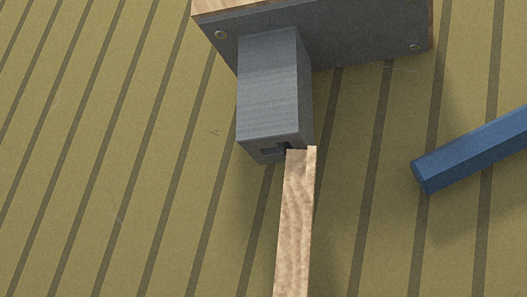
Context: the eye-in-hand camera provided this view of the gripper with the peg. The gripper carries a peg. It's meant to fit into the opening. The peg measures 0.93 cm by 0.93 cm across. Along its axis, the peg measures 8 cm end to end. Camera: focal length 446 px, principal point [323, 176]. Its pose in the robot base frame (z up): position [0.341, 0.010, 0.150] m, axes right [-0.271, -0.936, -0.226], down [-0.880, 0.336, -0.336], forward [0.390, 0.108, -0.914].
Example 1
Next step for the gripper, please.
Tilt the peg's tail end 6° right and 5° away from the camera, pivoting on its leading end. Roll it 13° counterclockwise, as seen from its tail end. Move the peg 8 mm left and 3 mm away from the camera. Then guide it straight in.
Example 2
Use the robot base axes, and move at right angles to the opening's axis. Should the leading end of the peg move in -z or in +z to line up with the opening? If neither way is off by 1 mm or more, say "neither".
neither
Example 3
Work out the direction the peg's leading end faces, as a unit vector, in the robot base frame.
[0.95, -0.30, -0.11]
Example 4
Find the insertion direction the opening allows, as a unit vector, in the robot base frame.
[0.97, -0.23, 0.00]
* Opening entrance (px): [277, 150]
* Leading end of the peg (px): [301, 152]
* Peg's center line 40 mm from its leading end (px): [291, 278]
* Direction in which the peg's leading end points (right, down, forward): [0.05, -0.90, 0.44]
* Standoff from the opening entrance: 2 mm
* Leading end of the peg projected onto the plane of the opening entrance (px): [301, 146]
